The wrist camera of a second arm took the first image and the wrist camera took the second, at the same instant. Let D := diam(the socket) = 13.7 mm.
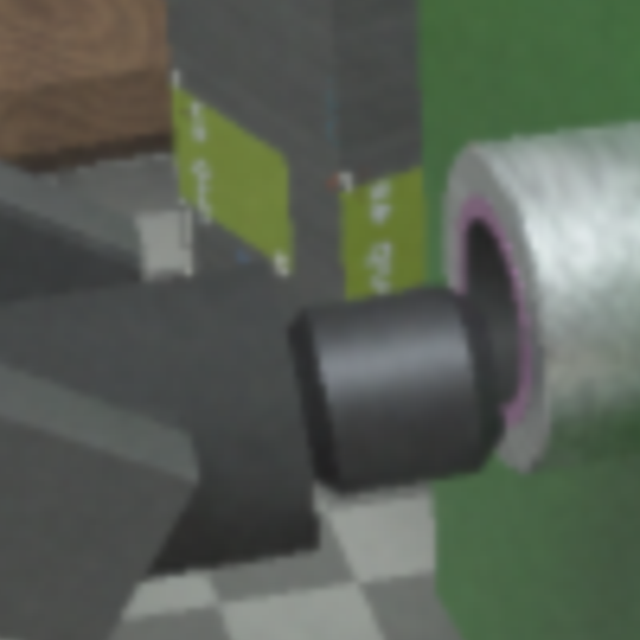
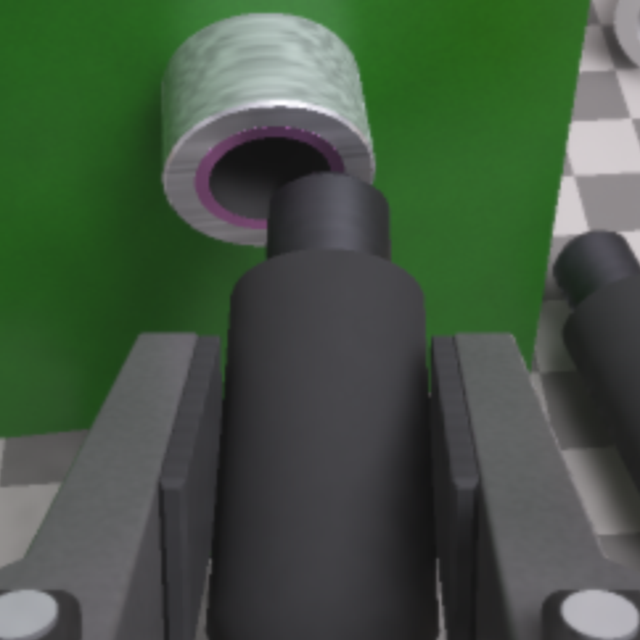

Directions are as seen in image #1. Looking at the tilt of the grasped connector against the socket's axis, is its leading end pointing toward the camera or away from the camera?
Toward
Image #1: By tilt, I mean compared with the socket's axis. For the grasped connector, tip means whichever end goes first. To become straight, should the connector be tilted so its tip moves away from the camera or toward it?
It should be tilted so its tip moves away from the camera.
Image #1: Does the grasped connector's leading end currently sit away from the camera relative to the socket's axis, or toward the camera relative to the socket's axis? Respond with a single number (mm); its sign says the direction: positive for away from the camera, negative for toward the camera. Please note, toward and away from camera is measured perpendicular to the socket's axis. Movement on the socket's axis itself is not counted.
-4.8
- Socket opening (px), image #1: x=492, y=311
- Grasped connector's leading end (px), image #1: x=490, y=374
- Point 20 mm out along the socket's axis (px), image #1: x=217, y=354
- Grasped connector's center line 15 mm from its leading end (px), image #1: x=277, y=409
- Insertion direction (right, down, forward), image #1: [0.91, -0.19, 0.36]
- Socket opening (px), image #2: x=270, y=179
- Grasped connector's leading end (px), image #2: x=329, y=197
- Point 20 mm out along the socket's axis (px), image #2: x=285, y=325
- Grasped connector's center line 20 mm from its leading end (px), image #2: x=326, y=355
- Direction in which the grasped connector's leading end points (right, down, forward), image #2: [0.00, -0.74, 0.67]
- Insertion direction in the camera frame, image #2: [-0.12, -0.68, 0.72]
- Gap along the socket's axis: 2.3 mm
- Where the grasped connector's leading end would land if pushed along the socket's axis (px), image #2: x=327, y=182
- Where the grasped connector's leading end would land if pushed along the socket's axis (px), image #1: x=521, y=369
